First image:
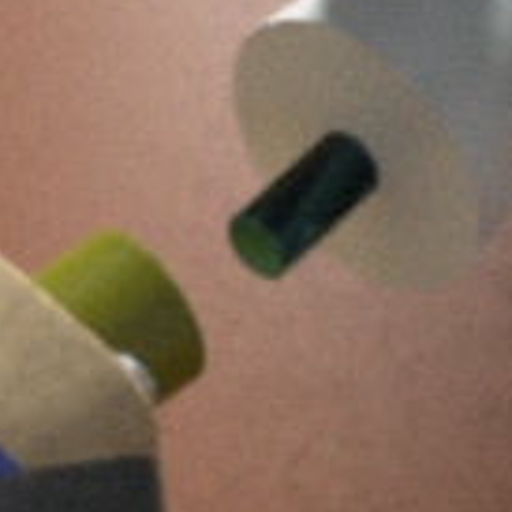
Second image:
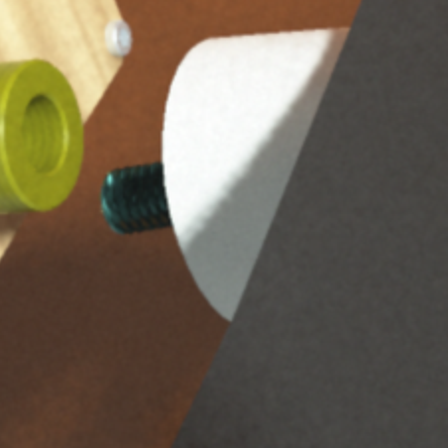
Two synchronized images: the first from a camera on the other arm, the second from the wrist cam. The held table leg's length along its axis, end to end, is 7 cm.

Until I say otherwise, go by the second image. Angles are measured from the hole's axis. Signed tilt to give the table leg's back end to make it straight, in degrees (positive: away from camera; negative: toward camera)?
+4°
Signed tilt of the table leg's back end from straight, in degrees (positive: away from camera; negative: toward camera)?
-4°
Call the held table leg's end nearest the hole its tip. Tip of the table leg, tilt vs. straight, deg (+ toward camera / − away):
-4°
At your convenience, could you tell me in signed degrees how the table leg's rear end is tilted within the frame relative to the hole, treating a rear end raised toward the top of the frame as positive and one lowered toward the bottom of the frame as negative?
+5°
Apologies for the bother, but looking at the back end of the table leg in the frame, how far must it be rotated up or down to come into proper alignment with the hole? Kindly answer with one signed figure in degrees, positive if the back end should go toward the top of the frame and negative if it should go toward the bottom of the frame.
-5°
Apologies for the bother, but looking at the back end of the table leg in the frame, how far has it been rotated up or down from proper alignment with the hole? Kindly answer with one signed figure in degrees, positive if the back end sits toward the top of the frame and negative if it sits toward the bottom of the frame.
+5°
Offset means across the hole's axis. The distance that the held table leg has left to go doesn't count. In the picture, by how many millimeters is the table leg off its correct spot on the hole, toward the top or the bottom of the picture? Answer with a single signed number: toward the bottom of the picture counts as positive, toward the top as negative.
+8.5 mm
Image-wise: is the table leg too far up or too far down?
Too far down
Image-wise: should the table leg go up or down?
Up
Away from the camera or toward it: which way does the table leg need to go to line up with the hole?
away
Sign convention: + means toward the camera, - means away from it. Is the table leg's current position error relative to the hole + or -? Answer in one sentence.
The error is +.
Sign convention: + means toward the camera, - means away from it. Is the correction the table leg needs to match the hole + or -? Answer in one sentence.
The correction is -.
